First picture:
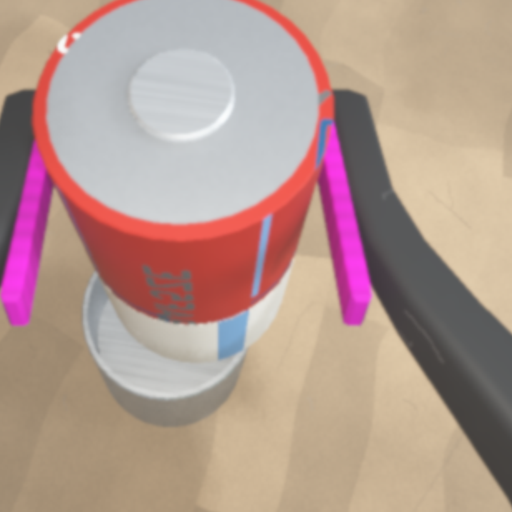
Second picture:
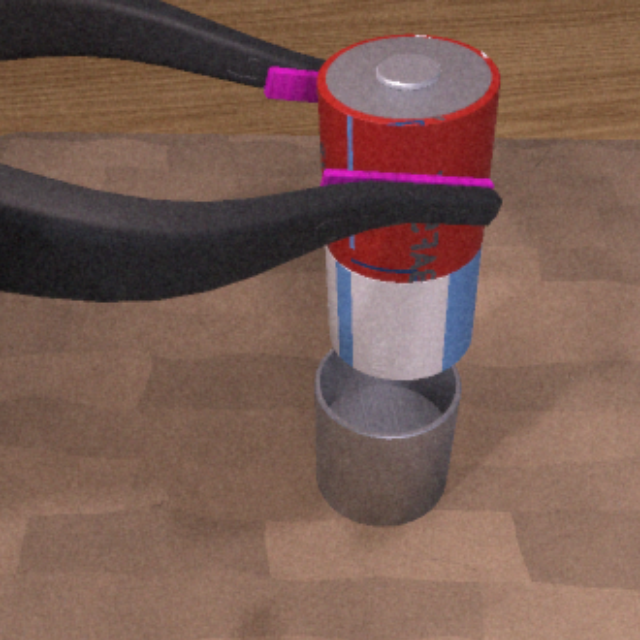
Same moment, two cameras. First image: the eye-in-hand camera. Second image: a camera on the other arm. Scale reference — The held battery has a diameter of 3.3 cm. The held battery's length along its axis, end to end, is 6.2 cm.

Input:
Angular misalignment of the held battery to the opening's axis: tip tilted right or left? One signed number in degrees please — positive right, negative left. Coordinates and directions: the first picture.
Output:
+2

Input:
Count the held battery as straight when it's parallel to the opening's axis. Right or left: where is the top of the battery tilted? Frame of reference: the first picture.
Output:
left

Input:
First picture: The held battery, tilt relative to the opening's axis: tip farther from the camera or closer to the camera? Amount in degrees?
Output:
farther, 1°
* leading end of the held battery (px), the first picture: (196, 273)
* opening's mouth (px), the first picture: (168, 308)
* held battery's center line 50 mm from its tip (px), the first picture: (185, 145)
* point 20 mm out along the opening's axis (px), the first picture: (165, 277)
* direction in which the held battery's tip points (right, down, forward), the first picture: [0.04, 0.48, 0.88]
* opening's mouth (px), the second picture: (387, 381)
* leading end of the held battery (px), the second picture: (400, 331)
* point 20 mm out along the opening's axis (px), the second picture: (391, 323)
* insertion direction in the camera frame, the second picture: [0.00, 0.62, 0.79]
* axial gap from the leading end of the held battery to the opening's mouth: 23 mm
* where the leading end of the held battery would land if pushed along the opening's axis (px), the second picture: (395, 397)
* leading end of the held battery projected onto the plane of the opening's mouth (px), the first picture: (195, 309)
